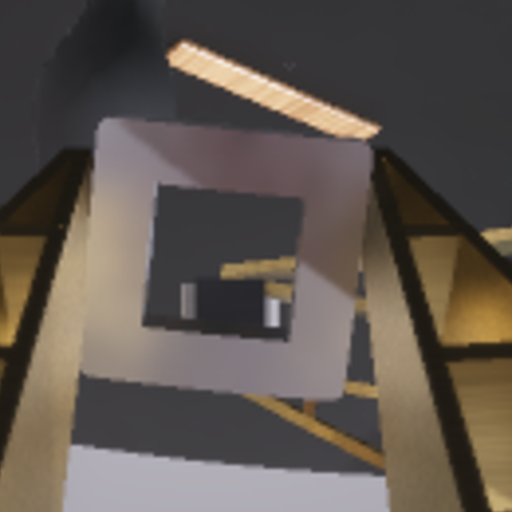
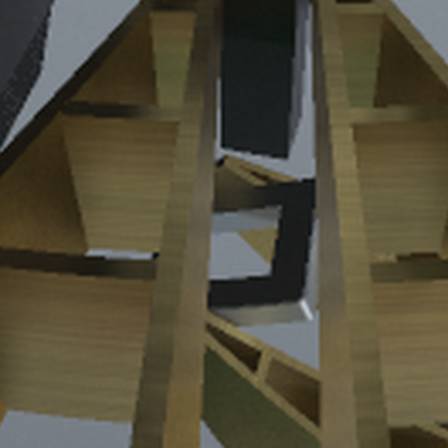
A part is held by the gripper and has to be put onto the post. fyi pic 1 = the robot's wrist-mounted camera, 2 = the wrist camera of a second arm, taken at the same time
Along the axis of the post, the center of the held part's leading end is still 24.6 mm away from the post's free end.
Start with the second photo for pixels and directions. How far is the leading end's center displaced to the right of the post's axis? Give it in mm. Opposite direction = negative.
-3.8
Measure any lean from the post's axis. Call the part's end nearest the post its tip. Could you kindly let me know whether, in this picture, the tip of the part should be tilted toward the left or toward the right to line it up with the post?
The tip should be tilted toward the right.
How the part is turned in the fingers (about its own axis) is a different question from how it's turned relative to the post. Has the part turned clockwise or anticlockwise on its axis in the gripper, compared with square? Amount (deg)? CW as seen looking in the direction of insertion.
5.6° clockwise
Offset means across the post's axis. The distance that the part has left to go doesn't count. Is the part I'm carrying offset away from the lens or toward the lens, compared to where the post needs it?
It's offset away from the lens.
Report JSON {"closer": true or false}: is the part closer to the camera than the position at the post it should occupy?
{"closer": false}
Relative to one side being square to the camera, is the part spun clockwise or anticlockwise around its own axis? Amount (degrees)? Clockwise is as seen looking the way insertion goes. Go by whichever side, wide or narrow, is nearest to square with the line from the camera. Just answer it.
28.7° anticlockwise
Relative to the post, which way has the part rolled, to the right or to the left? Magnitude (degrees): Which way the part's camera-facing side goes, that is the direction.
5.8° right
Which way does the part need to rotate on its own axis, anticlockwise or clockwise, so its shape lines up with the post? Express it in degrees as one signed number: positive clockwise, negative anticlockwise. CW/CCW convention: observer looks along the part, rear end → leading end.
-5.8
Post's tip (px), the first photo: (230, 312)
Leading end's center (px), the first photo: (223, 253)
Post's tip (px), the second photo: (261, 132)
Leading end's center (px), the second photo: (230, 244)
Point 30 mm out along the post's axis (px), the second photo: (256, 275)
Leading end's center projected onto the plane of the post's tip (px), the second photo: (231, 123)
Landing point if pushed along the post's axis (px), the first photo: (224, 278)
